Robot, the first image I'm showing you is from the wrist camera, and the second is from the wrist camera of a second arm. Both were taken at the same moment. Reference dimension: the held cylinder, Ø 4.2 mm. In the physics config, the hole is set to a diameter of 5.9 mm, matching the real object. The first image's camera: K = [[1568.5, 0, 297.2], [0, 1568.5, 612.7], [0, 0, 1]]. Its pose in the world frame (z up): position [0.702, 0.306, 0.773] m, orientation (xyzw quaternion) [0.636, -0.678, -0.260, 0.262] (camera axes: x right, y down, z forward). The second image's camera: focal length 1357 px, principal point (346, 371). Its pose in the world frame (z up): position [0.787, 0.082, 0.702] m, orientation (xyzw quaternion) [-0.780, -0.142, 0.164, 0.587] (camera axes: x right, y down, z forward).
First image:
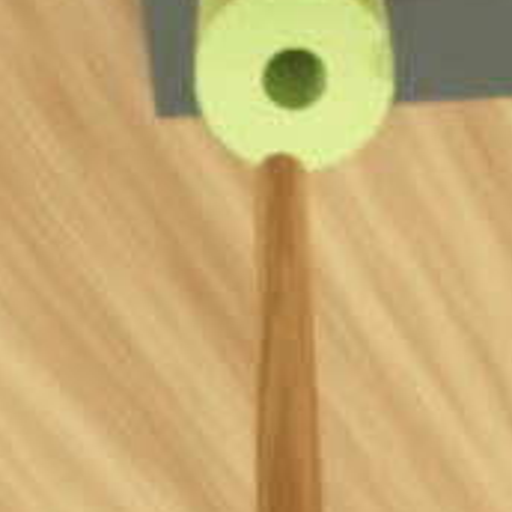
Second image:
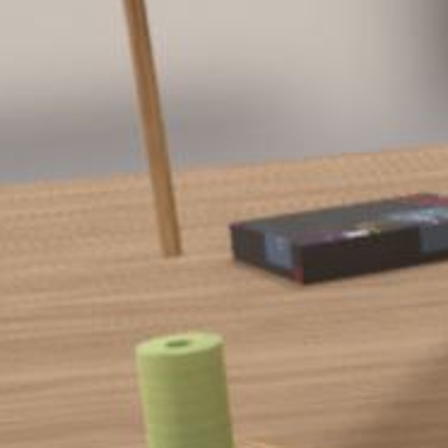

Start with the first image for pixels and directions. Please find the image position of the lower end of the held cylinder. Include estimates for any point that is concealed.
(280, 176)

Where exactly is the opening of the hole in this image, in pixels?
(294, 79)

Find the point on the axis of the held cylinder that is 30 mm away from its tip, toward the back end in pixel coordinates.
(286, 409)

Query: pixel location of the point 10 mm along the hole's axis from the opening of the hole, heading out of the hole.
(297, 132)

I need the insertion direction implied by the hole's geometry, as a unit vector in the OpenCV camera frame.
[-0.02, -0.69, 0.73]

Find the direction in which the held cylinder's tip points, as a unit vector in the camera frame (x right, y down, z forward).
[-0.02, -0.71, 0.70]

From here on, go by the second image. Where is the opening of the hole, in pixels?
(179, 343)

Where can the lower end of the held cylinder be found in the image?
(172, 256)

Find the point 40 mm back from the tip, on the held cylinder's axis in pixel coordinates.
(140, 49)

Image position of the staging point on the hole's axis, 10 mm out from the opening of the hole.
(173, 294)

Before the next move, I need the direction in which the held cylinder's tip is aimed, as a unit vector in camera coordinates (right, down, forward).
[0.12, 0.96, 0.24]

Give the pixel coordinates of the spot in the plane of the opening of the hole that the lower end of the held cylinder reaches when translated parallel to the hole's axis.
(182, 342)

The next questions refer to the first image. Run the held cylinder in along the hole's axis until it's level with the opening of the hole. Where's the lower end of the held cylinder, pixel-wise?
(277, 81)

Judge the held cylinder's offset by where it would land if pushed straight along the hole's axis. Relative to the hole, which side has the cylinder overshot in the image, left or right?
Left

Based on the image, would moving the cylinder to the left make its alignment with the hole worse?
Yes

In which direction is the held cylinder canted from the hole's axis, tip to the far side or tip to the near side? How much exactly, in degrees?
Near side, 2°

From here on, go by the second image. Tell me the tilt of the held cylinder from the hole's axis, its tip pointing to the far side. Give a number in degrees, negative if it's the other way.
-1
